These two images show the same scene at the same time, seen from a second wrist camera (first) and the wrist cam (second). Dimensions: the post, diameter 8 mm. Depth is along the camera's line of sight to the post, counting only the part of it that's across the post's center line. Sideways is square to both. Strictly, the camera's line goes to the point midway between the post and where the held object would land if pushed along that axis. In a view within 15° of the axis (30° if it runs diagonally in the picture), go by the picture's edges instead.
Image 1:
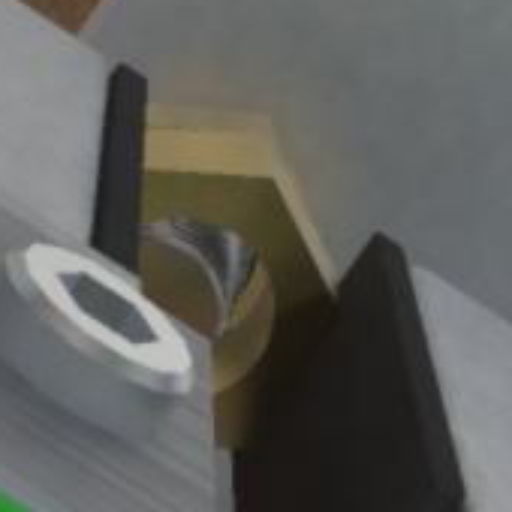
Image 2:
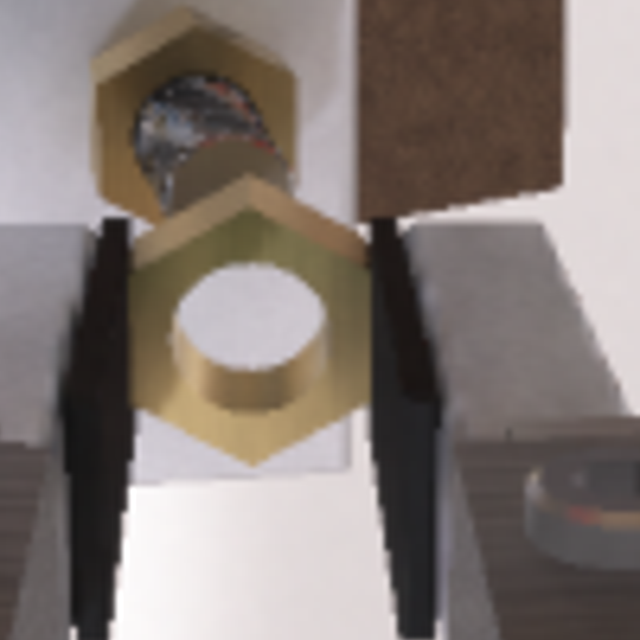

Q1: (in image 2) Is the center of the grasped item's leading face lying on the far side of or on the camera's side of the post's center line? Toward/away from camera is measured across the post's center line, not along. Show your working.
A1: Image 2: leading end at (250, 298), post at (230, 200)
Image 1: leading end at (180, 258), post at (147, 312)
Let g be the gap along the axis, d the offset away from image 2's camera, and s the offset to the right in image 2
s ≈ -1.5 mm
In image 2 it looks 5.4 mm out along the axis: 0.32 g + 0.95 d + 0.02 s = 5.4
In image 1 it looks -2.9 mm out along the axis: 0.29 g - 0.92 d + 0.27 s = -2.9
Solving: g = 4.6 mm, d = 4.2 mm
So: Far side
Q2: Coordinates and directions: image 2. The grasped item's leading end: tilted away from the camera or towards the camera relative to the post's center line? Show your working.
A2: Leading end at (250, 298)
10 mm back along its center line: (251, 360)
If it were straight, that would be at (280, 361)
The difference has a component of 12.9 px towards the camera
At about 17.77 px/mm, that's 12.9 / 17.77 = 0.7 mm
Its rear end leans asin(0.7 / 10) = 4° that way, so its leading end points away from the camera
So: Away
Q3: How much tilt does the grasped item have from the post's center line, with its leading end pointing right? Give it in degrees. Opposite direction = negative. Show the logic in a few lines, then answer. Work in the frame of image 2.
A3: Leading end at (250, 298)
10 mm back along its center line: (251, 360)
If it were straight, that would be at (280, 361)
The difference has a component of 25.9 px left
At about 19.33 px/mm, that's 25.9 / 19.33 = 1.3 mm
Its rear end leans asin(1.3 / 10) = 7° that way, so its leading end points right
So: 7
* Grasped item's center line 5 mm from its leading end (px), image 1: (180, 295)
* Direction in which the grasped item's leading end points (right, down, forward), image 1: [-0.03, -0.13, 0.99]
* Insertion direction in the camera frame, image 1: [0.09, -0.03, 1.00]
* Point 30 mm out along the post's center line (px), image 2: (330, 389)
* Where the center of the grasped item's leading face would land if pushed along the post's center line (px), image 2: (237, 273)
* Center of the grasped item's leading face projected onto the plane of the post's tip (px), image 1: (191, 235)
